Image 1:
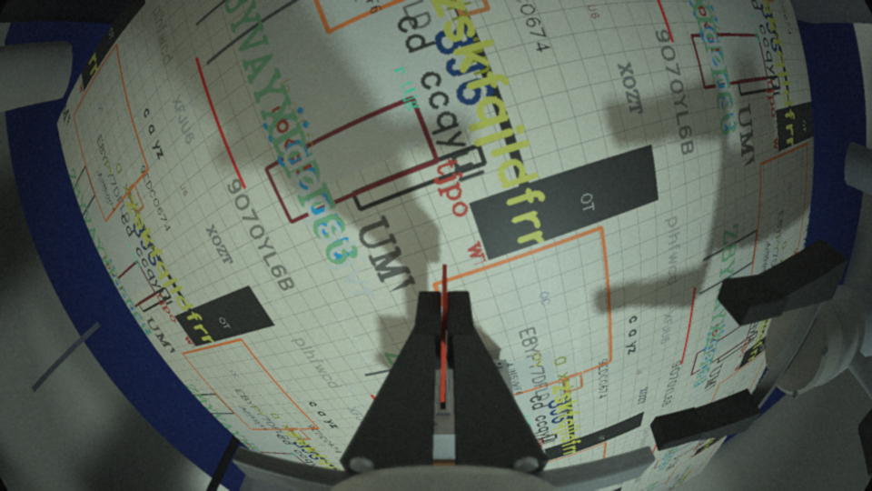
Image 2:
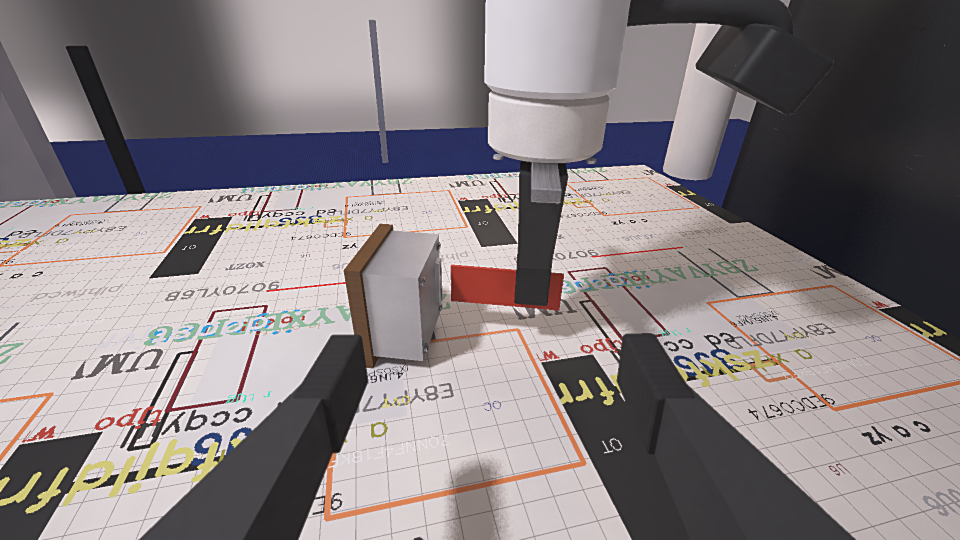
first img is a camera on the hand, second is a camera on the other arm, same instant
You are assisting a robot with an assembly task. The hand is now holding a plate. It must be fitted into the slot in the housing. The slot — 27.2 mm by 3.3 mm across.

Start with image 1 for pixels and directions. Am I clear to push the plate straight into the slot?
Yes. It's lined up and straight, so slide it straight in.

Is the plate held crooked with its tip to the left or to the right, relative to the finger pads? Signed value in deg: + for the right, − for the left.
-1
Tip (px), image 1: (442, 383)
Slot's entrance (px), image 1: (443, 390)
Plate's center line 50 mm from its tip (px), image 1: (444, 313)
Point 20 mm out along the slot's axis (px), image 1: (443, 367)
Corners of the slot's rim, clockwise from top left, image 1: (440, 374), (445, 374), (446, 409), (439, 409)
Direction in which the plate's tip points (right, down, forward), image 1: [0.00, 0.92, 0.40]
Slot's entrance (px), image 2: (441, 282)
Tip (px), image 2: (451, 283)
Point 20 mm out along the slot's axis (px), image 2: (472, 285)
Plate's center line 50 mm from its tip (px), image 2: (530, 289)
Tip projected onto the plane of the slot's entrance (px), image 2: (441, 282)
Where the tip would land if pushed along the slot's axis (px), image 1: (442, 390)
